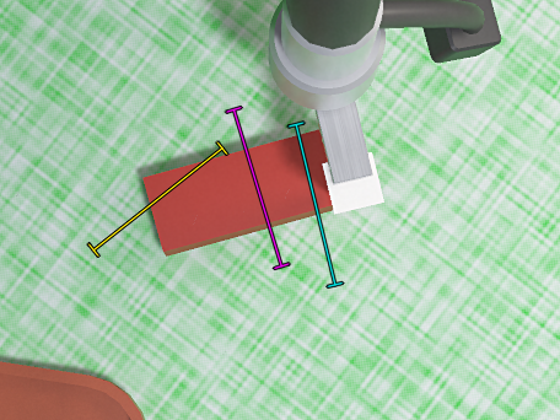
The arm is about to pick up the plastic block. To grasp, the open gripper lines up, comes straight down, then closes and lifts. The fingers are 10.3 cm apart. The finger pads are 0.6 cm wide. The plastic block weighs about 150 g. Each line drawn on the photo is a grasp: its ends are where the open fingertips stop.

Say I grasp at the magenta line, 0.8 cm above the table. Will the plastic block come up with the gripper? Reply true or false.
true
